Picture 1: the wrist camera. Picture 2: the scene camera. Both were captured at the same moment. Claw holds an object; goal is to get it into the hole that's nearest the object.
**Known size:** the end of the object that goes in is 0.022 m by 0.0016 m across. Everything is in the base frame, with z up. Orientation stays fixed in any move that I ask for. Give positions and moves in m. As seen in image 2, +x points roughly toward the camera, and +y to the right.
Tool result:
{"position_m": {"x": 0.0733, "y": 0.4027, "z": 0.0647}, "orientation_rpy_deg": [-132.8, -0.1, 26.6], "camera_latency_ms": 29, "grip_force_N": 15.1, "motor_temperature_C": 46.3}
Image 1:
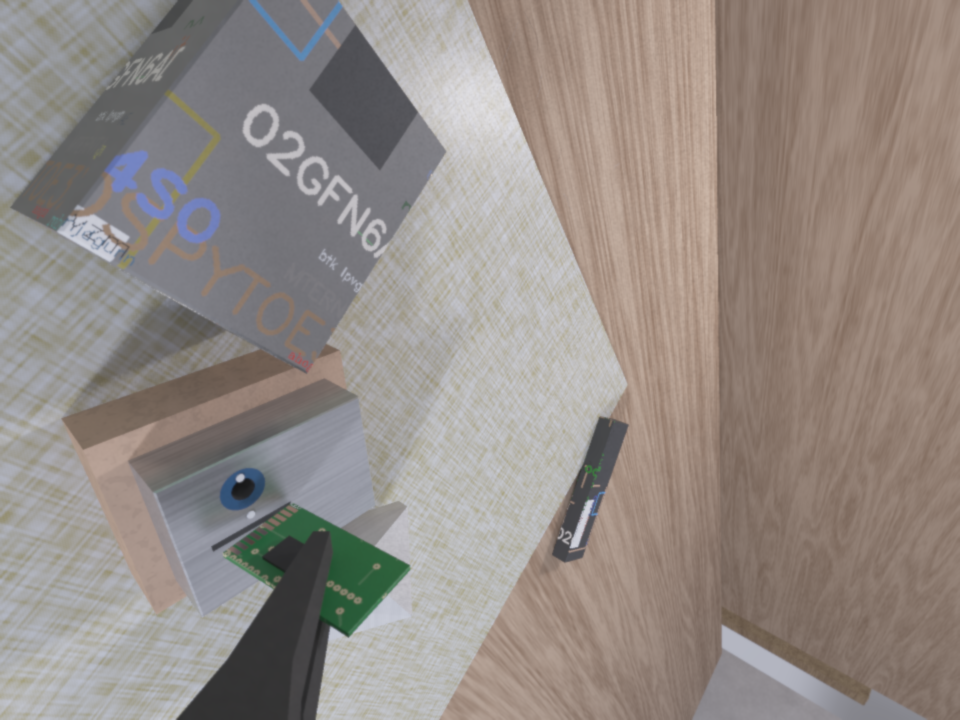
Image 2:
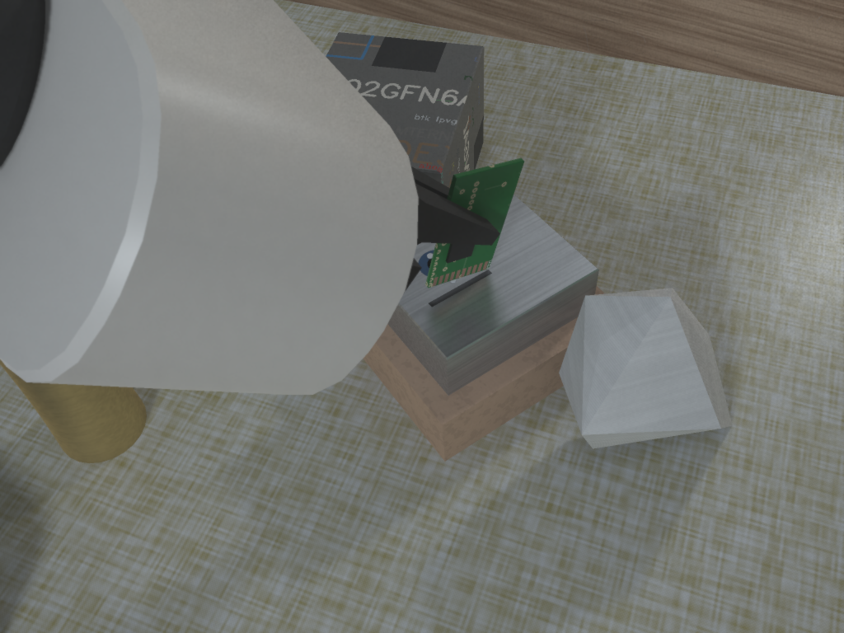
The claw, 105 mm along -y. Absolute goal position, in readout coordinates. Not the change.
{"x": 0.0733, "y": 0.2977, "z": 0.0647}

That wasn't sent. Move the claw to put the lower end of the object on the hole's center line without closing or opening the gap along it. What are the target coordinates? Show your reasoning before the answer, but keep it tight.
Now at {"x": 0.0733, "y": 0.4027, "z": 0.0647}
Move by {"x": 0.0012, "y": 0.0007, "z": 0.0000}
x: 0.0733 + 0.0012 = 0.0745
y: 0.4027 + 0.0007 = 0.4034
z: 0.0647 + 0.0000 = 0.0647
Answer: {"x": 0.0745, "y": 0.4034, "z": 0.0647}
